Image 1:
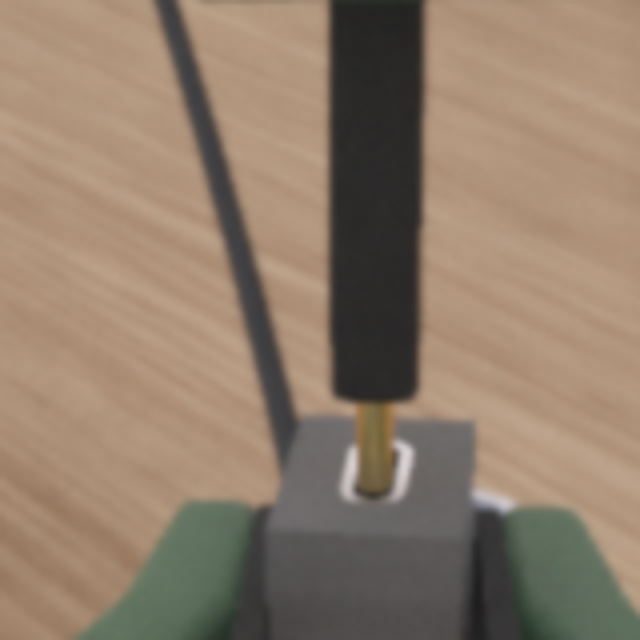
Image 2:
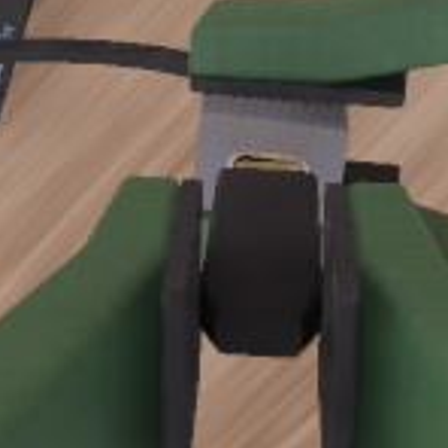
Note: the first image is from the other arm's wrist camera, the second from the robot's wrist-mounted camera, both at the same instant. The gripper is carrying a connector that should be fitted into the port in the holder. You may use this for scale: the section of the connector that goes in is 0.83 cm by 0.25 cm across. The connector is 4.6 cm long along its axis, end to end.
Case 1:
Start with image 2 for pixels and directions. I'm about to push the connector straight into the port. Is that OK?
No. Roll the connector 5 deg clockwise, as seen from its tail end. Then guide it straight in.
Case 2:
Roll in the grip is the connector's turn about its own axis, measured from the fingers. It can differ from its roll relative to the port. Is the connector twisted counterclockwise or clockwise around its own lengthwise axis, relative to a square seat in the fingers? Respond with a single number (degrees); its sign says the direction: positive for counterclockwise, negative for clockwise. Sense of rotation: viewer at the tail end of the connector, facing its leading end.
-2
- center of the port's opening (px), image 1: (377, 471)
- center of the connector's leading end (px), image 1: (375, 468)
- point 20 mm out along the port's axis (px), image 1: (378, 182)
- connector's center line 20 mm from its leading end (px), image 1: (377, 177)
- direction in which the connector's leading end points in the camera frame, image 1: [0.01, 0.91, 0.41]
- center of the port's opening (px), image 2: (268, 169)
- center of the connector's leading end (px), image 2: (268, 170)
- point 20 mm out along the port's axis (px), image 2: (267, 229)
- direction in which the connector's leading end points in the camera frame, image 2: [0.07, -0.32, 0.95]
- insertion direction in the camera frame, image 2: [0.06, -0.32, 0.95]
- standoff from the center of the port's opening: 0 mm
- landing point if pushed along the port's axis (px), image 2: (268, 170)
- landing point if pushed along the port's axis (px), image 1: (375, 471)
